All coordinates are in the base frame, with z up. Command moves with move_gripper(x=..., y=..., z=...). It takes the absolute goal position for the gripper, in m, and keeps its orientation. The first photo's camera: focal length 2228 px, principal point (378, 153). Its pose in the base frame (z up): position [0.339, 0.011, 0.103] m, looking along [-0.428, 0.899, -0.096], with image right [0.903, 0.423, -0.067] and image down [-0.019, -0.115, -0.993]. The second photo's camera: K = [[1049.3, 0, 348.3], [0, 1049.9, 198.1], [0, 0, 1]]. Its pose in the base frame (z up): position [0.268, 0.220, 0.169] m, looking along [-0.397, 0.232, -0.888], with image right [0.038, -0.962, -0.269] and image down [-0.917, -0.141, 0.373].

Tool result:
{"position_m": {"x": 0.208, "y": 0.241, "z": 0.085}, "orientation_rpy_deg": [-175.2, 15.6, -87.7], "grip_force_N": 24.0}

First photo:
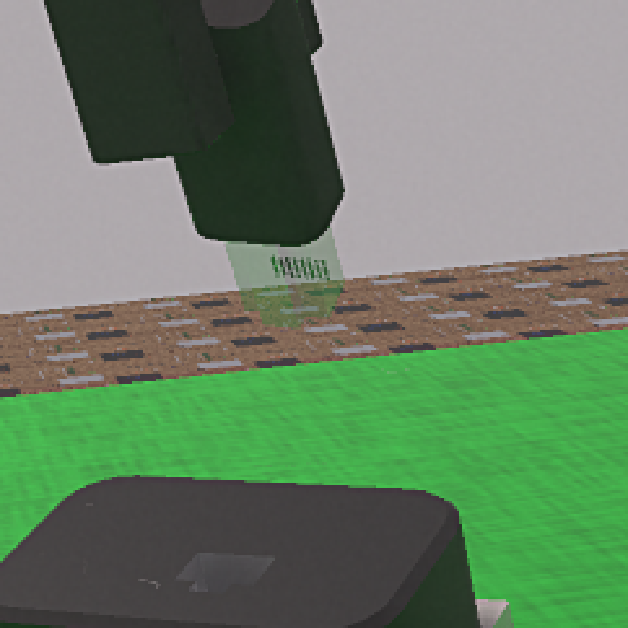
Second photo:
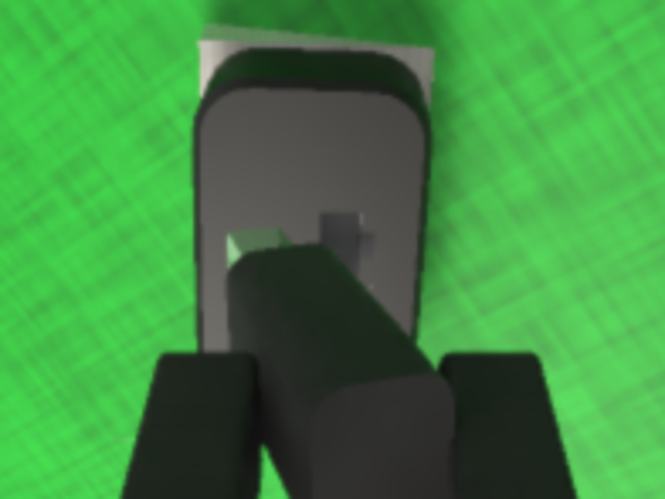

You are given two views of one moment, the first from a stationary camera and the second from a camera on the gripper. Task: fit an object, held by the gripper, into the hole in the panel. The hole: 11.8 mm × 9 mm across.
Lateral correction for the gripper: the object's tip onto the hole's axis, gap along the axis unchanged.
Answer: move_gripper(x=0.195, y=0.230, z=0.082)

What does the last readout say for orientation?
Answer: [-175.2, 15.6, -87.7]

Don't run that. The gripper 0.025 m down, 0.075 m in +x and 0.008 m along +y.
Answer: move_gripper(x=0.283, y=0.249, z=0.060)
